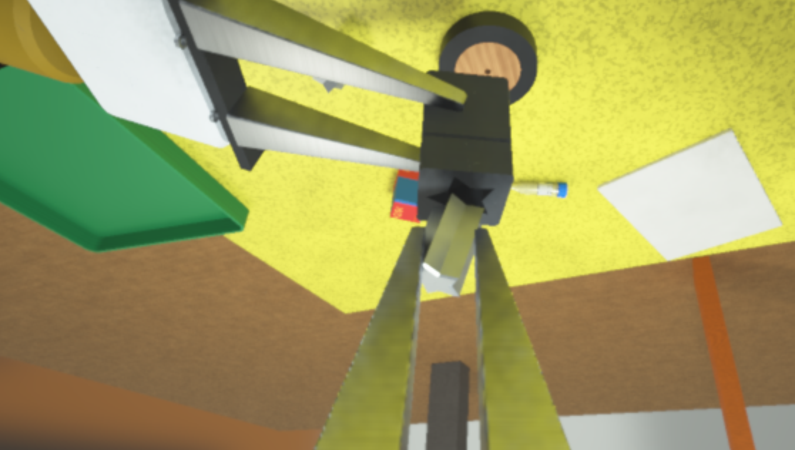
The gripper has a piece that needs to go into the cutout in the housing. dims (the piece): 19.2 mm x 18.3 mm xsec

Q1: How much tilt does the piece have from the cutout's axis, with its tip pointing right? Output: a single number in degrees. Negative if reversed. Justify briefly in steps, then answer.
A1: Tip at (461,212)
20 mm back along its center line: (443,258)
If it were straight, that would be at (461,262)
The difference has a component of 17.6 px left
At about 3.07 px/mm, that's 17.6 / 3.07 = 5.7 mm
Its back end leans asin(5.7 / 20) = 17° that way, so its tip points right
=> 17
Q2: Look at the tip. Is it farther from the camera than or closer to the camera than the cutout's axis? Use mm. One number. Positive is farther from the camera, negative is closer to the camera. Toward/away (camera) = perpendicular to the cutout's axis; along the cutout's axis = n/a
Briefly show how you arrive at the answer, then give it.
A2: Tip at (461,212), cutout at (462,199)
Gap along the axis ≈ 3.7 mm
Pushed straight in, it lands at (461,203)
Its miss has a component of 3.7 px farther from the camera
Scale that way ≈ 1.74 px/mm
Offset = 3.7 / 1.74 = 2.1 mm
=> 2.1
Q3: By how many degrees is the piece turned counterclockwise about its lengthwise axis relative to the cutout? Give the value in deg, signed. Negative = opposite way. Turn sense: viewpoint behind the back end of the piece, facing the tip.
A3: 7
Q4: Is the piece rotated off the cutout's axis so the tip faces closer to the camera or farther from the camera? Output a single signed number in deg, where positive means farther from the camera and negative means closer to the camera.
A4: 2
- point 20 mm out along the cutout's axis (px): (461,249)
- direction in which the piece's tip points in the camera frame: [0.30, -0.82, 0.49]
